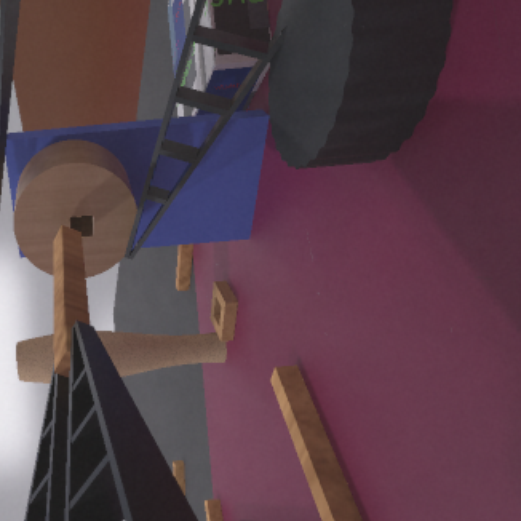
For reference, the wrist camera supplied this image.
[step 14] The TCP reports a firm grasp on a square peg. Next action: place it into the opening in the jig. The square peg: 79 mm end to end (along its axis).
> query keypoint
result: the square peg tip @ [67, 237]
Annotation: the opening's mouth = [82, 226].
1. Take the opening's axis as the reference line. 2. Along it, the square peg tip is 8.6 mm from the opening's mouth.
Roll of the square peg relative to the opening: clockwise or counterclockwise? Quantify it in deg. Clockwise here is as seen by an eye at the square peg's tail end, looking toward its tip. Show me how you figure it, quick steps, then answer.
Across its tip, its midline runs from [57, 233] to [77, 241]
Matched to the opening, that would run from [56, 238] to [78, 237]
So it's rolled about 29° clockwise
=> Clockwise, 29°
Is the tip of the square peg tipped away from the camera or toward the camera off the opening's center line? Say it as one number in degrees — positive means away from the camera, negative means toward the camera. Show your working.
If it were straight, the square peg would be seen about 27° from end-on
It's seen about 27° from end-on
Its tail end leans 27 - 27 = 0°
=> 0
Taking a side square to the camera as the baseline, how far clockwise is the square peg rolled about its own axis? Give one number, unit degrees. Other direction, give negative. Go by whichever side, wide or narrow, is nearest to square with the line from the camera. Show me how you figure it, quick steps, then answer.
Across its tip, its midline runs from [57, 233] to [77, 241]
Square to the camera, that would run from [56, 238] to [78, 237]
So it's rolled about 27° clockwise
=> 27
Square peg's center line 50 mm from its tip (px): [70, 308]
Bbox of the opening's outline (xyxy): [70, 215, 93, 238]
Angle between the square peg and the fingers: 0°
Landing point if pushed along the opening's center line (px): [66, 228]
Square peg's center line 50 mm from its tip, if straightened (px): [70, 308]
